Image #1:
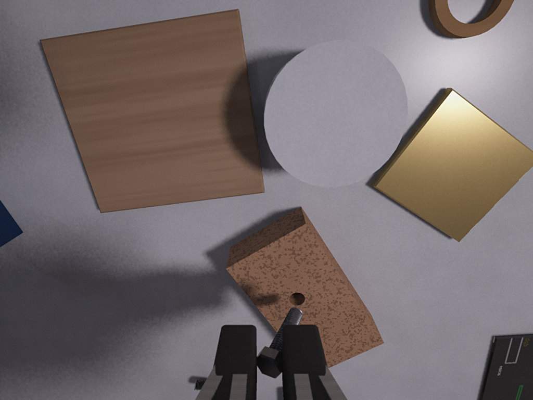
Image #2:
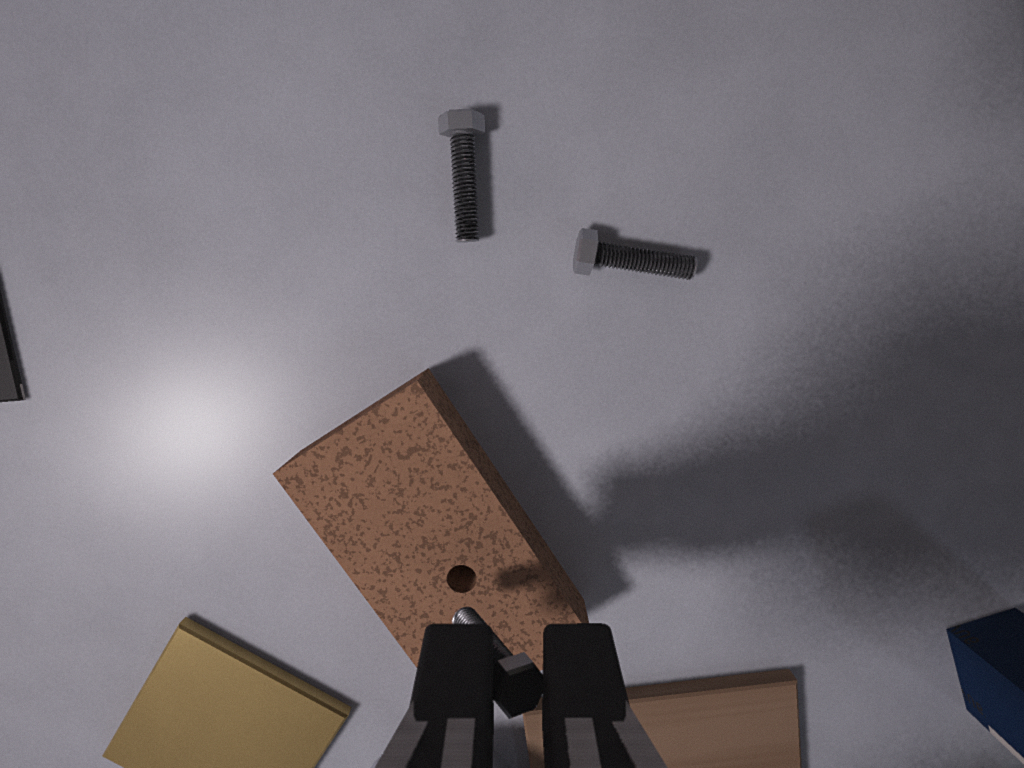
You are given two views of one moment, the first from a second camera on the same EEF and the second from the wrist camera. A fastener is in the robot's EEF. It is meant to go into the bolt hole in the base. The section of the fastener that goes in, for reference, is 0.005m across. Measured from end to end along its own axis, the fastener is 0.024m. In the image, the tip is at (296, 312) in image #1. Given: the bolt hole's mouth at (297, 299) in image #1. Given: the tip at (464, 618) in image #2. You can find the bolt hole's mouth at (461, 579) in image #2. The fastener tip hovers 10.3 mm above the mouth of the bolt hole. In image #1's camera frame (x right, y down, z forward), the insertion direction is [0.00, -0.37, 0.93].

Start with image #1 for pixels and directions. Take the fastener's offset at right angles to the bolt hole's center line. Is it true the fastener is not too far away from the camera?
Yes
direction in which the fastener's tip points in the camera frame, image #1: [0.43, -0.38, 0.82]
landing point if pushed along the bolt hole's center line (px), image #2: (468, 590)
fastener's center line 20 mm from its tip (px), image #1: (273, 357)
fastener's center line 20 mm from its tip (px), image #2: (511, 677)
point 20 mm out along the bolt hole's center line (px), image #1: (302, 339)
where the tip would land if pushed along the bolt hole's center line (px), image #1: (294, 293)
